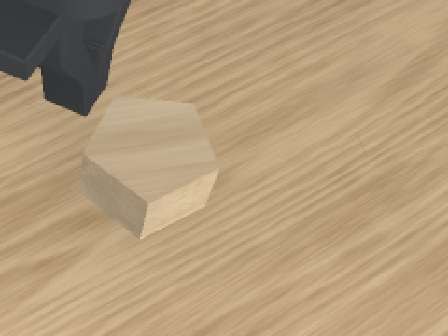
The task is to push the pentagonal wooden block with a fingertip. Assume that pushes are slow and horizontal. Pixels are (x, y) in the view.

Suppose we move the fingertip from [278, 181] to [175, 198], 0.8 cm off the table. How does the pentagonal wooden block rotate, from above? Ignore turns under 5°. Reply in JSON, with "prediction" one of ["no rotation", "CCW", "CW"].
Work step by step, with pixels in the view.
In the view, it goes mostly left.
The center of mass is at [147, 163]. Projected to the push's height, it's at [146, 167].
The push's line passes below the center of mass.
Pushing left, below the center of mass, turns it clockwise.
Answer: {"prediction": "CW"}
